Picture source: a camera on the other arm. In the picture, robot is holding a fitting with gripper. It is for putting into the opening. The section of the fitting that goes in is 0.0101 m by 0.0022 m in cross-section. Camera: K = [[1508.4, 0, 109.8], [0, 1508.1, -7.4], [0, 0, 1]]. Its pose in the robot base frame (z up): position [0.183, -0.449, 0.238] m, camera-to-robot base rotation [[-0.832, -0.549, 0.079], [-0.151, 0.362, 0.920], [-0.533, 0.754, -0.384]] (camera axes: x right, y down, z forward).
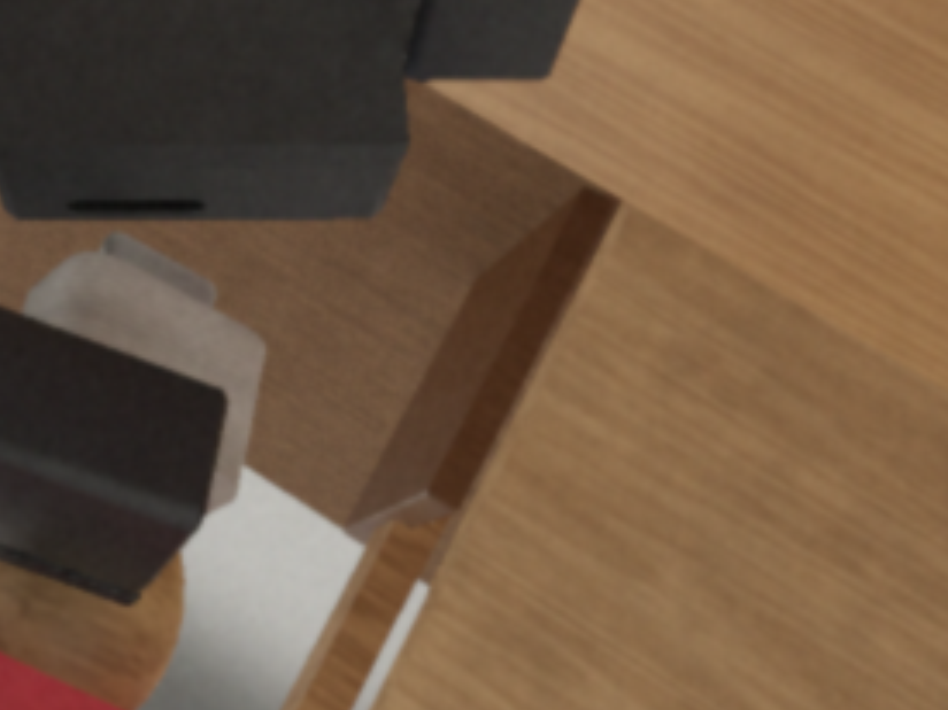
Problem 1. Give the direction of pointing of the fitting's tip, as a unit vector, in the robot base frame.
[0.24, 0.34, -0.91]

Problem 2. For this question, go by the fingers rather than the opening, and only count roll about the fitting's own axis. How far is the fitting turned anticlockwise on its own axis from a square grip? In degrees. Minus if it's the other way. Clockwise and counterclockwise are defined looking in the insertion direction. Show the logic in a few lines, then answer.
Across its tip, its midline runs from (110, 235) to (211, 290)
Square in the fingers, that would run from (104, 241) to (217, 284)
So it's rolled about 14° clockwise
=> -14

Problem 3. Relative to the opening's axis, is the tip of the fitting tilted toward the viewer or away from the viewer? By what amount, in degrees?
19° away

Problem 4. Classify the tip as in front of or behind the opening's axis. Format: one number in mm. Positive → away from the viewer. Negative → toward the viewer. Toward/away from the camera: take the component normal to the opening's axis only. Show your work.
Tip at (161, 263), opening at (135, 205)
Gap along the axis ≈ 3.9 mm
Pushed straight in, it lands at (160, 214)
Its miss has a component of 8.2 px away from the viewer
Scale that way ≈ 3.91 px/mm
Offset = 8.2 / 3.91 = 2.1 mm
=> 2.1

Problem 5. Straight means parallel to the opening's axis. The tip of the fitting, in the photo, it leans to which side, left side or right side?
right

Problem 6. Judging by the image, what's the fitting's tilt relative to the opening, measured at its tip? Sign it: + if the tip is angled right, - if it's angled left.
13°

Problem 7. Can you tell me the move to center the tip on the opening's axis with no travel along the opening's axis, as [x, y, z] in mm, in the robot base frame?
[2.0, -1.7, 1.1]

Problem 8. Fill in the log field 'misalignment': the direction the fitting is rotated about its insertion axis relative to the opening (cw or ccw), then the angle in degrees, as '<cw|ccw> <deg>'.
cw 30

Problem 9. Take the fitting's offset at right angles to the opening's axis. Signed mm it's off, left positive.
-1.9 mm

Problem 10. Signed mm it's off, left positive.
-1.9 mm

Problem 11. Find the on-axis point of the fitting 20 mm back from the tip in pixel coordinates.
(98, 503)

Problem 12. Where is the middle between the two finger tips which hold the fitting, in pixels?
(126, 567)

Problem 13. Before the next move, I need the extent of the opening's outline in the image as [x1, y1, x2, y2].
[66, 199, 204, 211]

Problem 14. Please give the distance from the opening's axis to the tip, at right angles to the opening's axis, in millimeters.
2.9
